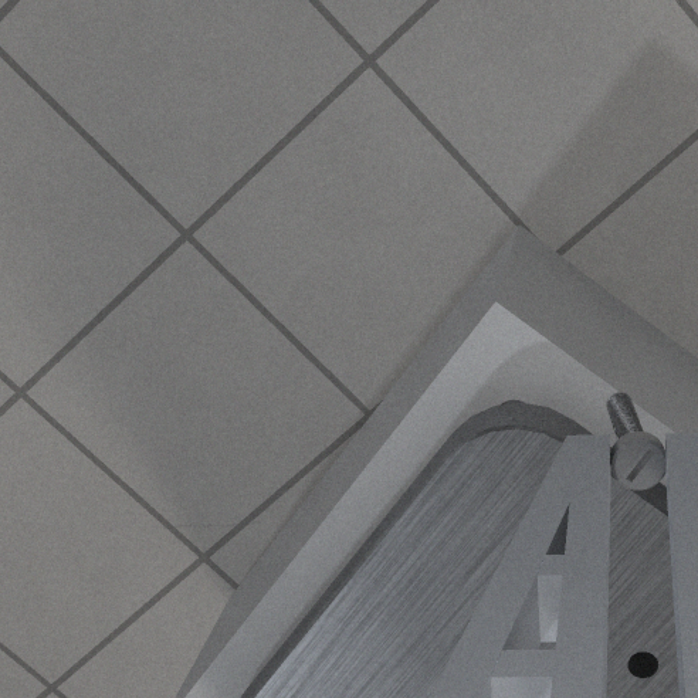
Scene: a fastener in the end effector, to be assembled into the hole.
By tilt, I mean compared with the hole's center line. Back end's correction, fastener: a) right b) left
b

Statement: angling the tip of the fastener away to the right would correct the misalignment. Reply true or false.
true

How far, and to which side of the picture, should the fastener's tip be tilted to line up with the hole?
7.2° to the right

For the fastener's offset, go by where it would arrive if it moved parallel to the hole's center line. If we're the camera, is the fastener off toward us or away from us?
toward us

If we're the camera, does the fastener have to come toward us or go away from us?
away from us

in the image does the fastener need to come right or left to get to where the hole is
right

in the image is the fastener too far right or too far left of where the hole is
too far left
